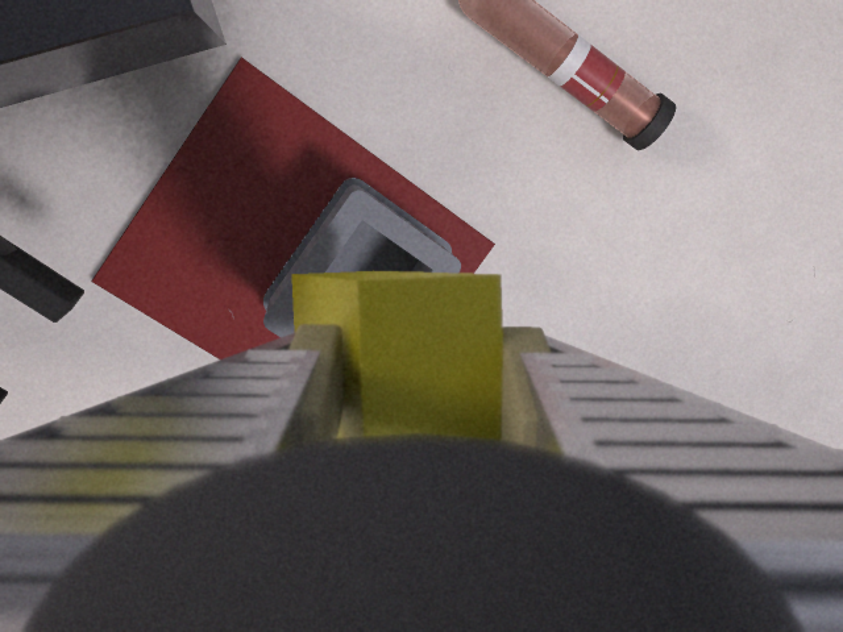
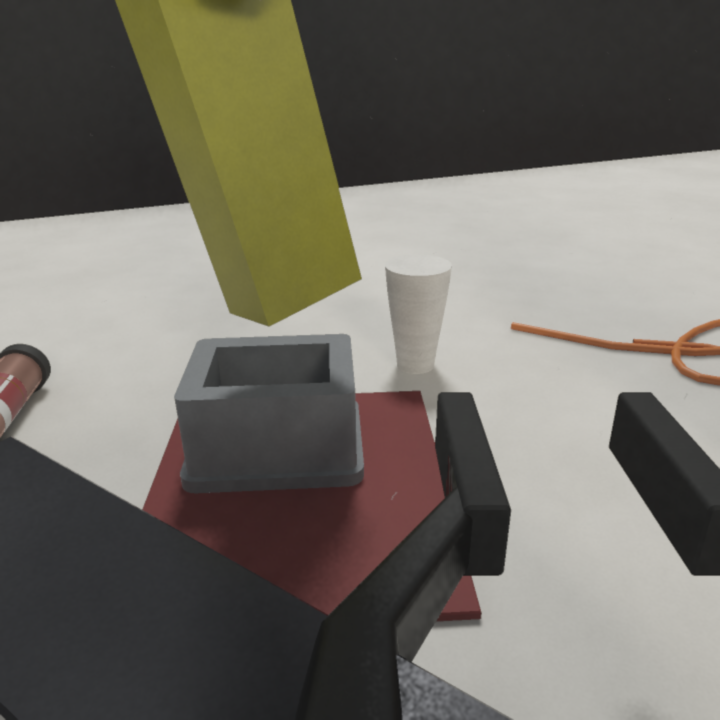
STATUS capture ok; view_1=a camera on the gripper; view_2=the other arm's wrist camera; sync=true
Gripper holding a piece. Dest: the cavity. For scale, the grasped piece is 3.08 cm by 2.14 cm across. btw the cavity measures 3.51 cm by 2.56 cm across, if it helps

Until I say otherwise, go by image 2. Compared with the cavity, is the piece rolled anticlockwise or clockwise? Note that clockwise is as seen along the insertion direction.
anticlockwise

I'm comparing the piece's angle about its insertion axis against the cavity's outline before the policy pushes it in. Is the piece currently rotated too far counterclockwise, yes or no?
Yes.
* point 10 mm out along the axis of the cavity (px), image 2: (267, 332)
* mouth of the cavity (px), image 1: (363, 293)

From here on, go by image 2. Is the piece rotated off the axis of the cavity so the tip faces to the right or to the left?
right
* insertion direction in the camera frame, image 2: [0.01, 0.89, 0.46]
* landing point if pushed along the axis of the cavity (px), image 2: (300, 369)
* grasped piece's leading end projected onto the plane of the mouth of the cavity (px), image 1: (333, 310)

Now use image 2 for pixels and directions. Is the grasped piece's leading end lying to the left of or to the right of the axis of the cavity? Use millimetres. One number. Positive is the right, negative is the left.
8.7

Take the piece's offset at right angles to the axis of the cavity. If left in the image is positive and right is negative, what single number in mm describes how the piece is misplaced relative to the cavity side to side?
-8.7 mm
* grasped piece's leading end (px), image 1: (335, 331)
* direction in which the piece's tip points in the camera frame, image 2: [0.24, 0.87, 0.44]
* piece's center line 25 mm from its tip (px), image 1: (353, 340)

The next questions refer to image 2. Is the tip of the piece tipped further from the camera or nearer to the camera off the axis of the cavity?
nearer
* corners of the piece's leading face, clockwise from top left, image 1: (291, 274), (372, 270), (377, 385), (297, 392)
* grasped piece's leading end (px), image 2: (295, 296)
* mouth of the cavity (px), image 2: (269, 363)

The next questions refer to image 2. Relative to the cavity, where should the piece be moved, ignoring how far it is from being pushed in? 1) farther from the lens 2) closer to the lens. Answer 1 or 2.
1

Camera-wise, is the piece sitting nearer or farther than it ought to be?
nearer
